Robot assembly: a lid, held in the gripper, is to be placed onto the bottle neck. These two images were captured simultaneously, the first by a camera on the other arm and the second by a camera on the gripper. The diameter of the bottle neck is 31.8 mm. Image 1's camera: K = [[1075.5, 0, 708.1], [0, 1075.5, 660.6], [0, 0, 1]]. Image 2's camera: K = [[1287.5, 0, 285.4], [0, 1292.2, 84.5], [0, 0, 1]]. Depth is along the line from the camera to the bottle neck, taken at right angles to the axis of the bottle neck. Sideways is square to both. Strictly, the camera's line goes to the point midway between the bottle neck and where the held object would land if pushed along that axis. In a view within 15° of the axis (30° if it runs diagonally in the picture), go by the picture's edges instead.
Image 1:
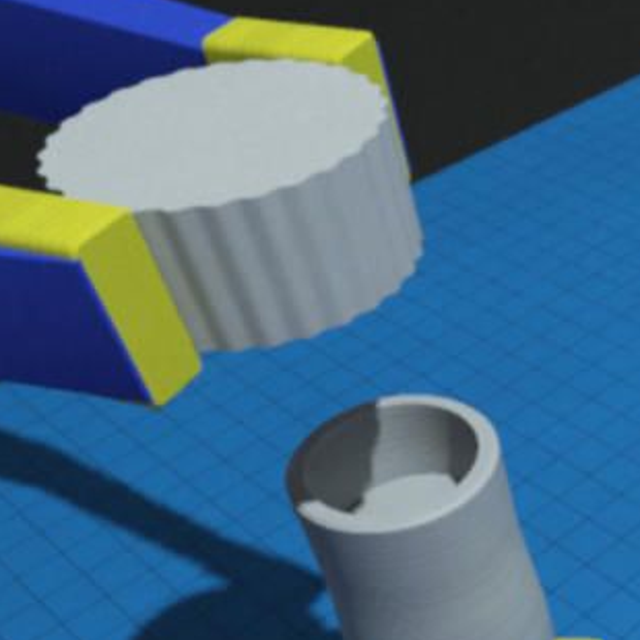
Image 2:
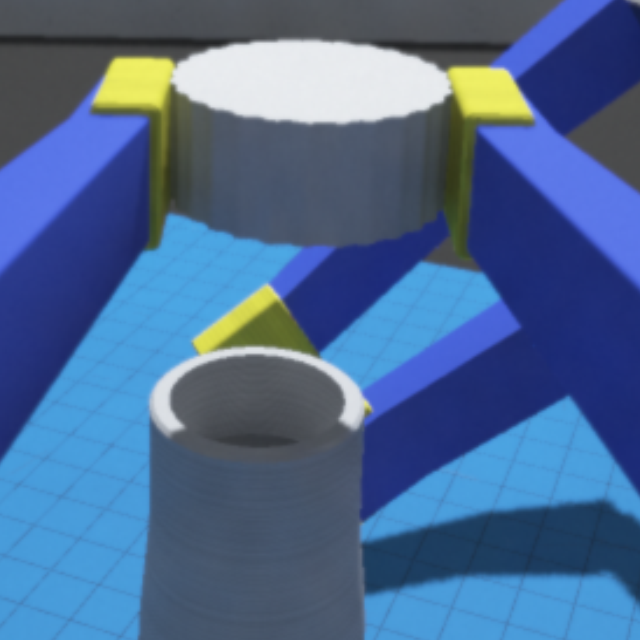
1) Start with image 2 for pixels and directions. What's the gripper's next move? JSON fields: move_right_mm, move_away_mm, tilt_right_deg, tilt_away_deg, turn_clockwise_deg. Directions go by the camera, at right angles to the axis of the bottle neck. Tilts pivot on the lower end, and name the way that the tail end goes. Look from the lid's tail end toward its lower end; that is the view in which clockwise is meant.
{"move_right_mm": -6.2, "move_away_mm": 3.2, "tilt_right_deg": 0, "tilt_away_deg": 0, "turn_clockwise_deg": 0}
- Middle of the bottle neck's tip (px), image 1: (391, 456)
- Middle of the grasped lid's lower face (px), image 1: (268, 263)
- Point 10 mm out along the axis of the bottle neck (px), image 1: (373, 401)
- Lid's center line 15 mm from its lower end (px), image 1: (221, 139)
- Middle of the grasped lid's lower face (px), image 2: (307, 191)
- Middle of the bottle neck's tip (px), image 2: (257, 397)
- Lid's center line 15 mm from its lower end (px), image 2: (310, 86)
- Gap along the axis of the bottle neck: 34.1 mm
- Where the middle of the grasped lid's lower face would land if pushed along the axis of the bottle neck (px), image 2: (299, 410)
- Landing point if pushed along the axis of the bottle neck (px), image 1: (350, 478)
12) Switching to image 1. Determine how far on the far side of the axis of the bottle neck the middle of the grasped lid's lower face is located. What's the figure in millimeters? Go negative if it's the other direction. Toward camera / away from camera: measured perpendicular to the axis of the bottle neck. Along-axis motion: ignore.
-2.2
